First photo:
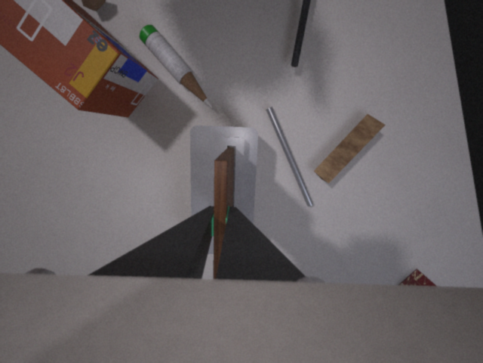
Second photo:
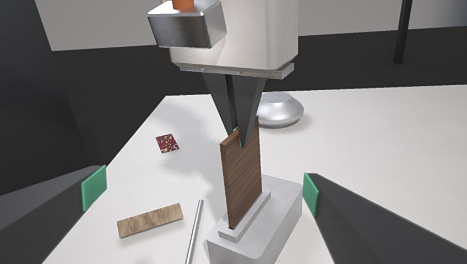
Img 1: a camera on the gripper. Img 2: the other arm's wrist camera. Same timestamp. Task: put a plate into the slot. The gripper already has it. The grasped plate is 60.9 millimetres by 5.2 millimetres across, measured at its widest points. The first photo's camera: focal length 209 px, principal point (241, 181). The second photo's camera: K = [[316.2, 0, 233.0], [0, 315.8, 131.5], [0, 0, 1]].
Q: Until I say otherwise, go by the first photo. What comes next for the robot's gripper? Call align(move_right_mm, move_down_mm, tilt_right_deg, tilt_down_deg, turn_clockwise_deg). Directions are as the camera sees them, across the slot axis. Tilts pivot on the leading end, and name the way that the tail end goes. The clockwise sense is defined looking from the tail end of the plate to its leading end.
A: align(0.3, -0.2, 0, 0, 0)
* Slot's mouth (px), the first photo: (230, 183)
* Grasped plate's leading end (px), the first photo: (230, 183)
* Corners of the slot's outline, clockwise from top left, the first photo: (227, 145), (235, 145), (233, 218), (225, 217)
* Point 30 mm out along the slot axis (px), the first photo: (228, 192)
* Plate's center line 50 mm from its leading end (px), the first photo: (226, 202)
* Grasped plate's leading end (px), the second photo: (246, 207)
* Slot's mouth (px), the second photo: (246, 208)
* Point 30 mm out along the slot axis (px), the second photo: (244, 185)
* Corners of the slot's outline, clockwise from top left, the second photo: (257, 190), (263, 192), (233, 230), (227, 228)
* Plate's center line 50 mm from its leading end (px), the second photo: (243, 166)
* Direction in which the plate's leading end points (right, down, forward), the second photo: [0.08, 0.89, 0.45]
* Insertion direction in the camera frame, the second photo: [0.08, 0.89, 0.45]
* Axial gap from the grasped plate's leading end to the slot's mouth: 1 mm
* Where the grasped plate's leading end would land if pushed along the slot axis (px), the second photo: (246, 208)
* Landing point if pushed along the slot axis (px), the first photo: (230, 183)
